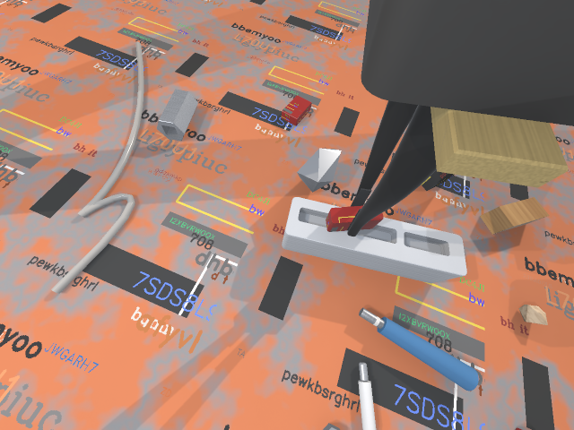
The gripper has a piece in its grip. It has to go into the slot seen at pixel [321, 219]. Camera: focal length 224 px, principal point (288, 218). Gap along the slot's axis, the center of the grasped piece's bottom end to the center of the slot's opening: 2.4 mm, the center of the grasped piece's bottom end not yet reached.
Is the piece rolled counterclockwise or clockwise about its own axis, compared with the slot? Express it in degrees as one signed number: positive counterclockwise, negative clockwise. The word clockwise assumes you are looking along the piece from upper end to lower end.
16.3
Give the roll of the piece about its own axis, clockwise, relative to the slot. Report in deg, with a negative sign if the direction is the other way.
-16.3
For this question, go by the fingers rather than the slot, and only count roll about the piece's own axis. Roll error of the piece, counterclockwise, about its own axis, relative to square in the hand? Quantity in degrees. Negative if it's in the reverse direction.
16.3
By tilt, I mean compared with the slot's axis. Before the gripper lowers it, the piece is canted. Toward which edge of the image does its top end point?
Left
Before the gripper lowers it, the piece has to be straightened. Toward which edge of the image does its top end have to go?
Right
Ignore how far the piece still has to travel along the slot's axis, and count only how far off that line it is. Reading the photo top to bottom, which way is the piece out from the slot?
Toward the bottom
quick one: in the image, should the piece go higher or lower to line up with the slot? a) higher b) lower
a
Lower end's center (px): (349, 223)
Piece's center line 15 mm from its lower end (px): (354, 216)
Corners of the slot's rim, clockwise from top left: (300, 206), (345, 217), (343, 231), (297, 220)
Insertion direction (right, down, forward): [-0.10, 0.42, 0.90]
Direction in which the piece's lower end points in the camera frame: [0.00, 0.35, 0.94]
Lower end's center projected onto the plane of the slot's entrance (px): (348, 224)
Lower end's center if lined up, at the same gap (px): (322, 217)
